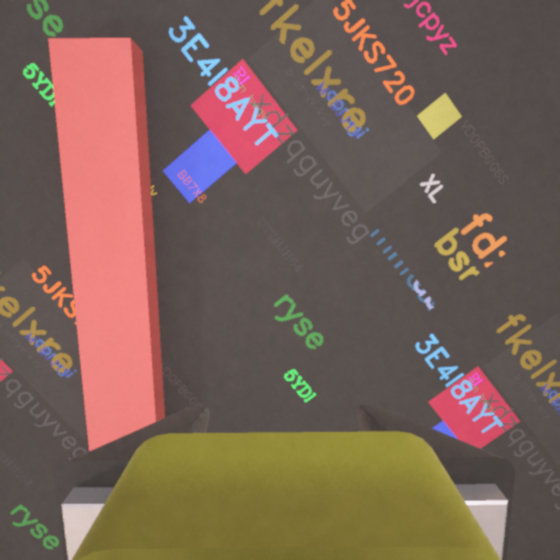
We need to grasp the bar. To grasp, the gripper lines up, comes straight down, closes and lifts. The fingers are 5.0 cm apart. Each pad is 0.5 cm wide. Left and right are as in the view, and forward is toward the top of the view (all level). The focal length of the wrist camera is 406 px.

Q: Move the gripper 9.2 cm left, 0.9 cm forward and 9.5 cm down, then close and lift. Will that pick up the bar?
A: Yes
